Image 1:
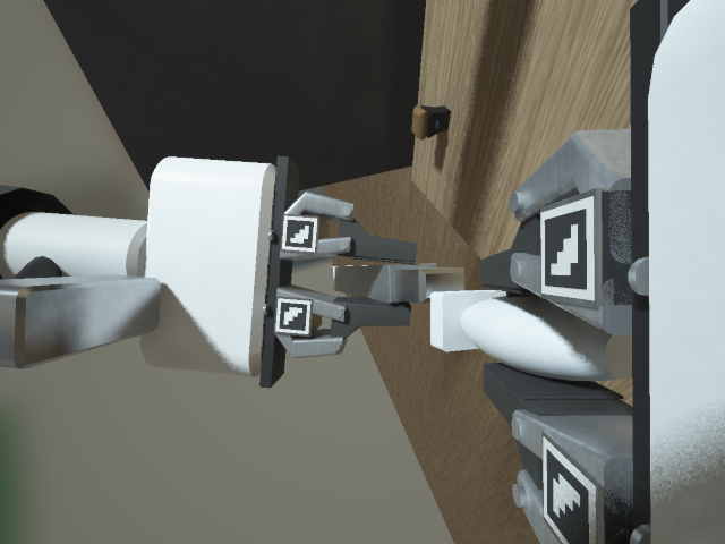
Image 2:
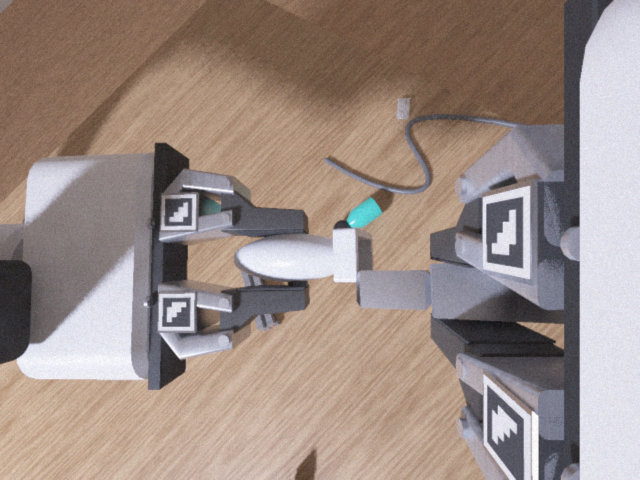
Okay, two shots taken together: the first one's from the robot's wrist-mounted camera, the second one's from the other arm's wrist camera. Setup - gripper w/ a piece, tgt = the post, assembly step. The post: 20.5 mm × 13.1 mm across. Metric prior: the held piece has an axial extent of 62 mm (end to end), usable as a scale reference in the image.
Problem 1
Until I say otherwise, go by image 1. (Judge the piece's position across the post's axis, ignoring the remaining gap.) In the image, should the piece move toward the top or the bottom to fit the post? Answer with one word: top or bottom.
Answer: top

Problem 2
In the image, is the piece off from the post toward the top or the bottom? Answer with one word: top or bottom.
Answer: bottom

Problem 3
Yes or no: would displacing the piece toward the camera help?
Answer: Yes
